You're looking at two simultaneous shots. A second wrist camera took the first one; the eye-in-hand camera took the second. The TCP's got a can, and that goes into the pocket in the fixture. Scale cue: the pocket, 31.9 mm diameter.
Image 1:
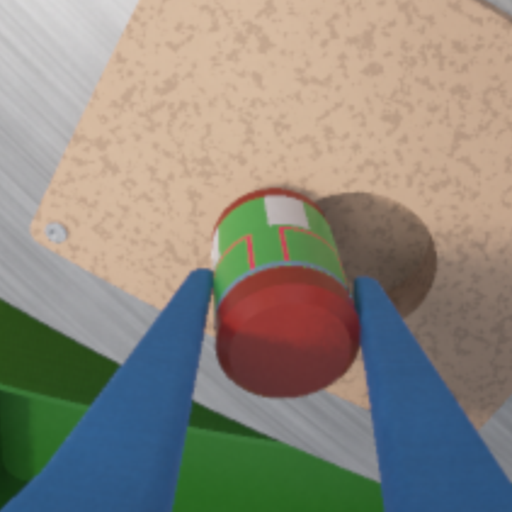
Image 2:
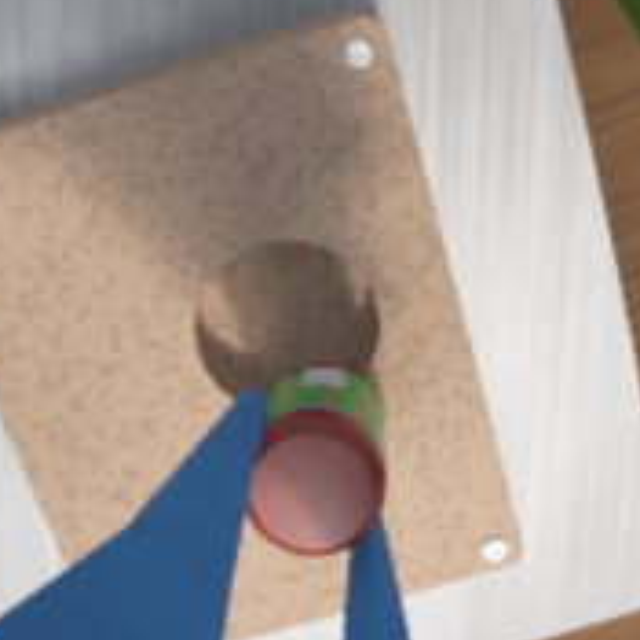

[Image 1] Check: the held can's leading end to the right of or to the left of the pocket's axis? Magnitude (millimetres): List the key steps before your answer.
Leading end at (270, 236), pocket at (354, 266)
Gap along the axis ≈ 1.6 mm
Pushed straight in, it lands at (271, 232)
Its miss has a component of 85.4 px to the left
Scale that way ≈ 5.27 px/mm
Offset = 85.4 / 5.27 = 16.2 mm
So: Left, 16.2 mm

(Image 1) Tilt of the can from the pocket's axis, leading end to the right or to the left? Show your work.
Leading end at (270, 236)
30 mm back along its center line: (286, 331)
If it were straight, that would be at (254, 329)
The difference has a component of 32.3 px to the right
At about 6.56 px/mm, that's 32.3 / 6.56 = 4.9 mm
Its back end leans asin(4.9 / 30) = 9° that way, so its leading end points to the left
So: Left

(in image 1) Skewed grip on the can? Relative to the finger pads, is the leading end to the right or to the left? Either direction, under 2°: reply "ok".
Left

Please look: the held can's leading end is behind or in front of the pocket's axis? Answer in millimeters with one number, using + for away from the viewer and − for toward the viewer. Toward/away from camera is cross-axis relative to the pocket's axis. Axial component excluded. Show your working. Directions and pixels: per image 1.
Image 1: leading end at (270, 236), pocket at (354, 266)
Image 2: leading end at (325, 420), pocket at (287, 330)
Let g be the gap along the axis, d the offset away from image 1's camera, and s the offset to the right in image 1
s ≈ -16.2 mm
In image 1 it looks -6.3 mm out along the axis: 0.51 g + 0.85 d + 0.09 s = -6.3
In image 2 it looks 16.0 mm out along the axis: 0.35 g - 0.62 d - 0.7 s = 16.0
Solving: g = 1.6 mm, d = -6.6 mm
So: -6.6
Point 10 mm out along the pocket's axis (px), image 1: (355, 295)
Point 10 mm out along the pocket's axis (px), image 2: (288, 351)
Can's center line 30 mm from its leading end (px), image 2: (314, 481)
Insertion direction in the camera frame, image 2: [-0.11, -0.38, 0.92]
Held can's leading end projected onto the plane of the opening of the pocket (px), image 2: (325, 416)

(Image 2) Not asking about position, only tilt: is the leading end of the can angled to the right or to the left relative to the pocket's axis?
Right

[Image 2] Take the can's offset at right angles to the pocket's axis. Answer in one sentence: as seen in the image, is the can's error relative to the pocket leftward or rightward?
Its error is rightward.

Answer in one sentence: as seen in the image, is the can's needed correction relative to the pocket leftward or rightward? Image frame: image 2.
Its needed correction is leftward.
